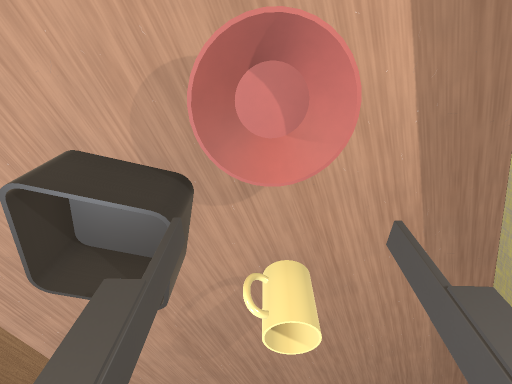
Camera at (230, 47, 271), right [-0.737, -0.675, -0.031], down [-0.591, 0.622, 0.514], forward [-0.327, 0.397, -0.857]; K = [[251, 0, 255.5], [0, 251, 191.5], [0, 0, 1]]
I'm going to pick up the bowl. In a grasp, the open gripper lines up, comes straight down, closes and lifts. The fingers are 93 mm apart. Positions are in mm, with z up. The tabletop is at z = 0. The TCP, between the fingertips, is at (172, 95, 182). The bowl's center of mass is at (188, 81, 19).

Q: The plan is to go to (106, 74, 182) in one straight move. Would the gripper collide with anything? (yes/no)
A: no
